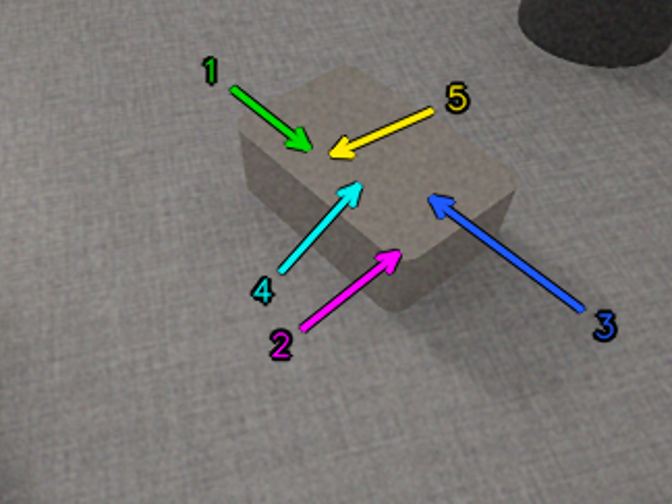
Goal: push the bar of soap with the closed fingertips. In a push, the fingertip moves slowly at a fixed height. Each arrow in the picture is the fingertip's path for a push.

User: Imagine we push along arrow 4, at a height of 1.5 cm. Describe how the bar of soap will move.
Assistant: It slides along with almost no turn.
